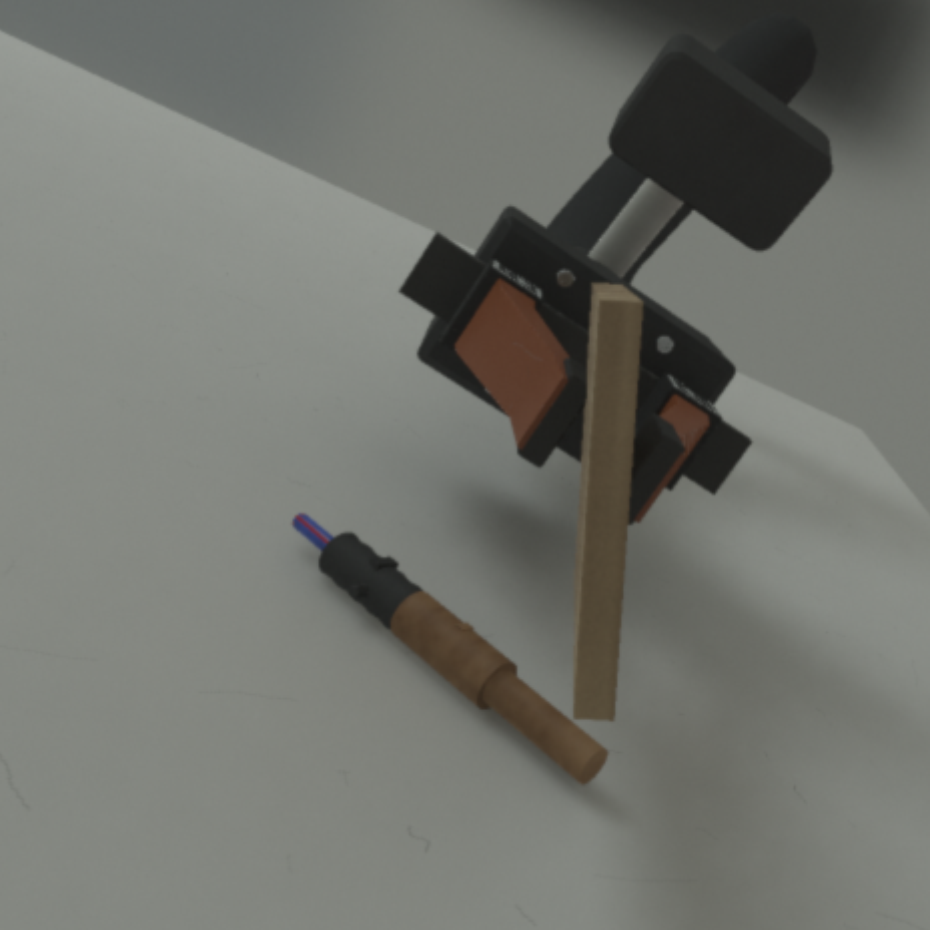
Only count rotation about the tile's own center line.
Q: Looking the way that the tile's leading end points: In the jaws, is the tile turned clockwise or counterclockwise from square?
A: clockwise
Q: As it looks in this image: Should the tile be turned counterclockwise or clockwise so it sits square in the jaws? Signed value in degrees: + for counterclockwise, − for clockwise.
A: -30
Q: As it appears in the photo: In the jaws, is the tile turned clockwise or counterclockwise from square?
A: counterclockwise
